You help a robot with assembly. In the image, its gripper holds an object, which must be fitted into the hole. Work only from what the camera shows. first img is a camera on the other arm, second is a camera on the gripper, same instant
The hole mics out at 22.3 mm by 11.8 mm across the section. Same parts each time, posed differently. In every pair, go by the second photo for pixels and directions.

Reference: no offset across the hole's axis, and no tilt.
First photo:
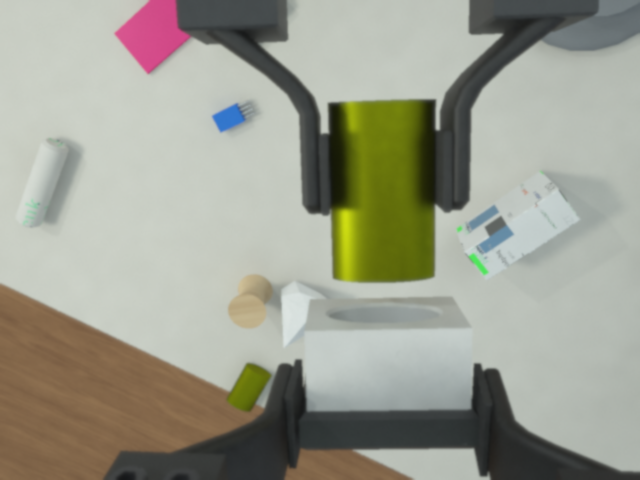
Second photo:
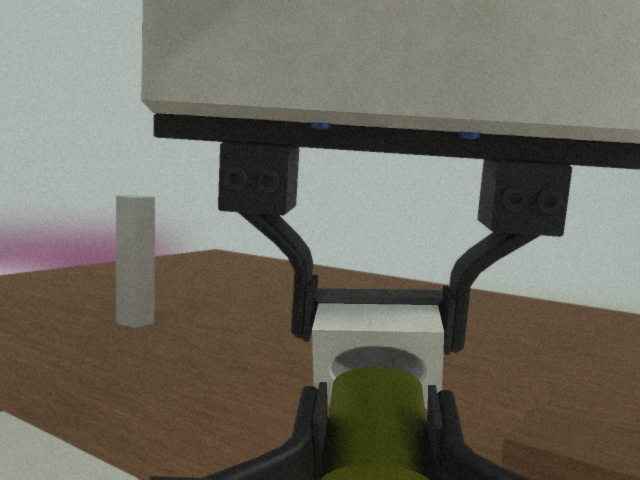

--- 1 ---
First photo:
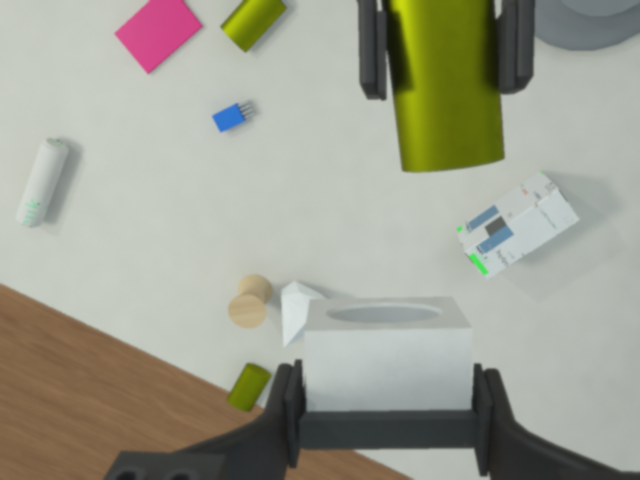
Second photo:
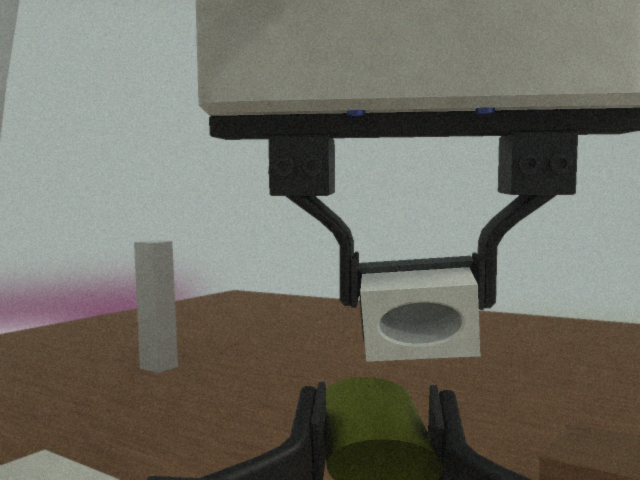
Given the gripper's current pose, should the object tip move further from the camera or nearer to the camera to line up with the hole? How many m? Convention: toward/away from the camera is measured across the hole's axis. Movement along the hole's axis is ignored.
nearer, 0.0059 m
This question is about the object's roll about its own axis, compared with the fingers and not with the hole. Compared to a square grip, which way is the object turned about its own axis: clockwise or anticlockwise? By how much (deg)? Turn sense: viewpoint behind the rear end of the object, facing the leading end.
clockwise, 3°
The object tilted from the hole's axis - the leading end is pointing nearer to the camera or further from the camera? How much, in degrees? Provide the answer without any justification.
further, 9°
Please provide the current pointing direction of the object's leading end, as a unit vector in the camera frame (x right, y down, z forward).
[-0.02, -0.09, 1.00]

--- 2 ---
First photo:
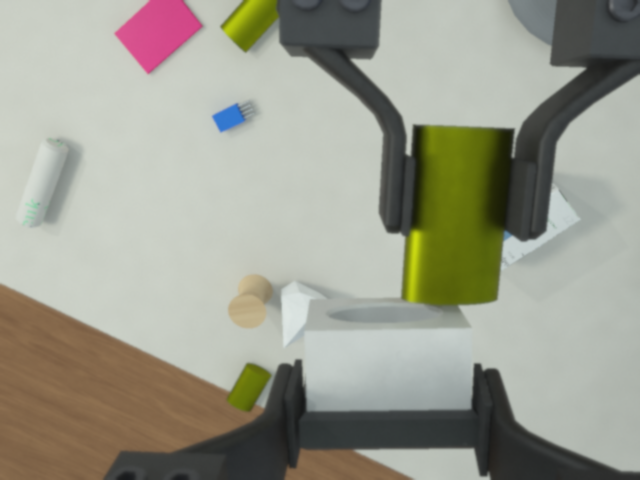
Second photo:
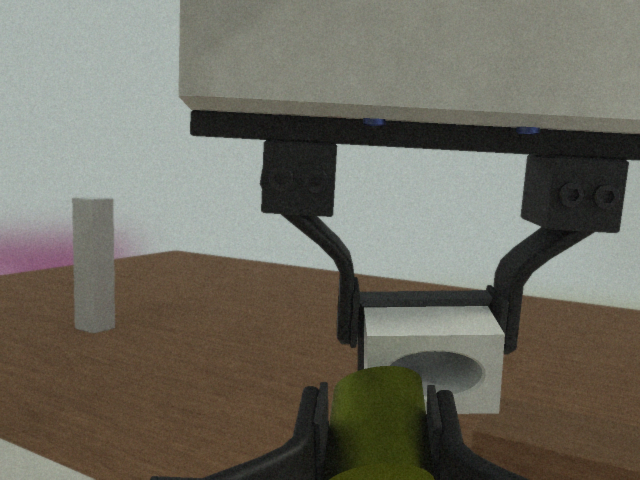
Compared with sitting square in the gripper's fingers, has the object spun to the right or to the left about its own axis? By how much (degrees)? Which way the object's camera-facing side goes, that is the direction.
left, 12°
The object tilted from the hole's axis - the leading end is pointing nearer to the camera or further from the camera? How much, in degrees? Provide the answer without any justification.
further, 1°
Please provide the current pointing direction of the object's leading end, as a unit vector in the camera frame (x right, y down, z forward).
[0.09, -0.29, 0.95]

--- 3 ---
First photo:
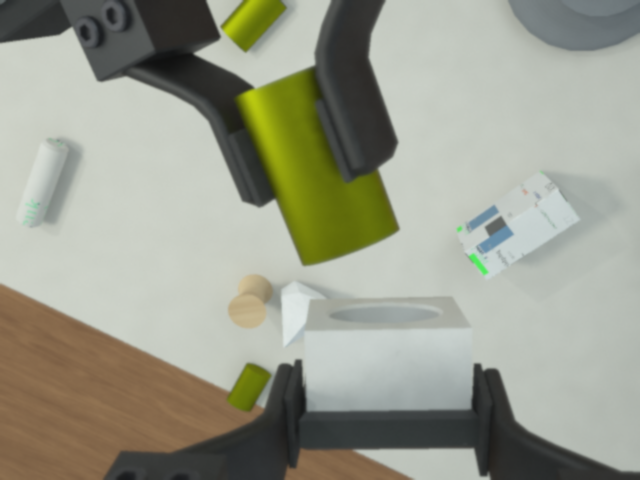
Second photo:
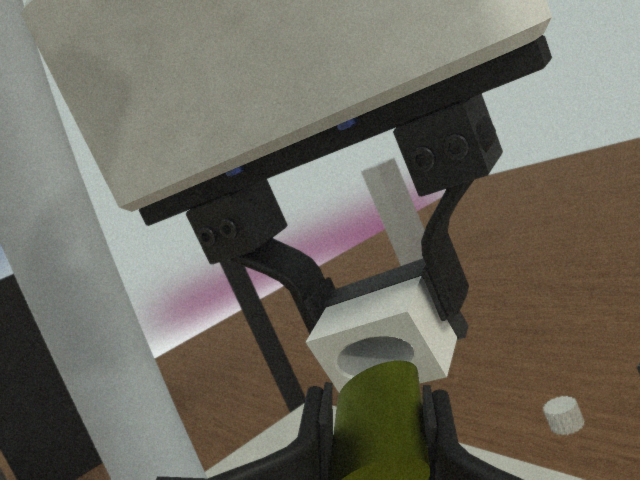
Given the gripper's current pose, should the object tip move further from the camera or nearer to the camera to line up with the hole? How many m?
further, 0.0058 m
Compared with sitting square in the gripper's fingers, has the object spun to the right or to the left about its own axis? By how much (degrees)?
left, 31°
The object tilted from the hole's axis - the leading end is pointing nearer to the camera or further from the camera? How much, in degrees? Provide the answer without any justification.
further, 16°
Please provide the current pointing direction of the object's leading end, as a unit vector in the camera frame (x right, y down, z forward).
[0.09, -0.29, 0.95]

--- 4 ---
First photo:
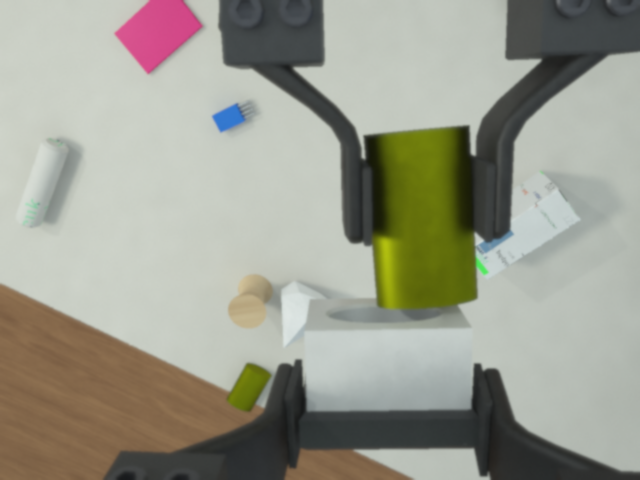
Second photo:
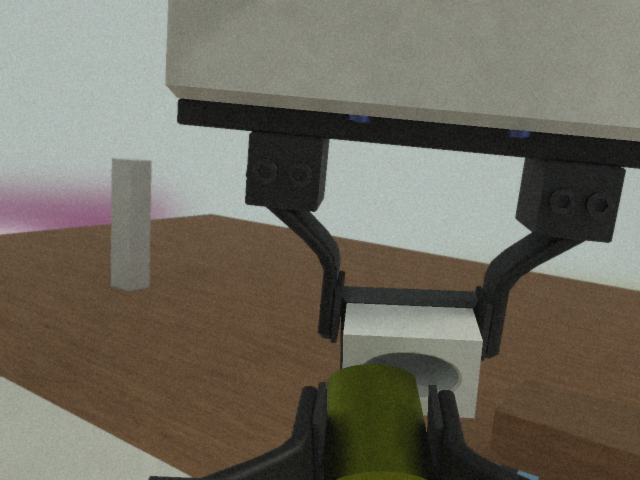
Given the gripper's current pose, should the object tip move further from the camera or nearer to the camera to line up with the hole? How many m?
nearer, 0.0002 m
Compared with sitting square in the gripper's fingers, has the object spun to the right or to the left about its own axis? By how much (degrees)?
0°
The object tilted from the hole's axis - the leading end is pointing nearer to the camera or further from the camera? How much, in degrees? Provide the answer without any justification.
nearer, 1°
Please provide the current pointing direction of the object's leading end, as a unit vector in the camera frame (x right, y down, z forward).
[0.03, -0.35, 0.94]
